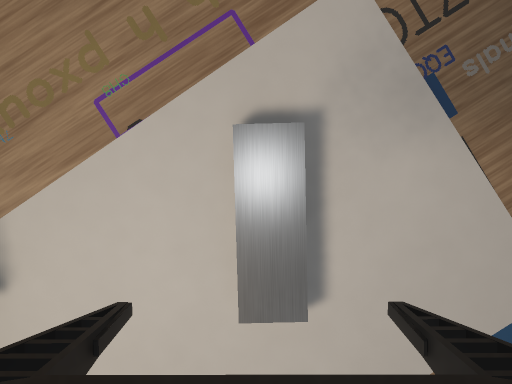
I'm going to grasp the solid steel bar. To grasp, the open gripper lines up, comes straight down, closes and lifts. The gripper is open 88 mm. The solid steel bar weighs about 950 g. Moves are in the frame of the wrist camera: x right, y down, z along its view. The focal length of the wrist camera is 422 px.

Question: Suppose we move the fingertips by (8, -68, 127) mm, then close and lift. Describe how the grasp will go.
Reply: It swings in the fingers, since they grip too far from its center of mass.

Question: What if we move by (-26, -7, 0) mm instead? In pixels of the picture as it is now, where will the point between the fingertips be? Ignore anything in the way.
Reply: (185, 286)

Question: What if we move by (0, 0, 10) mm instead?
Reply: (259, 301)

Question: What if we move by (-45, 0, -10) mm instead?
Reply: (121, 316)

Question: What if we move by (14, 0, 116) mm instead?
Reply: (280, 256)
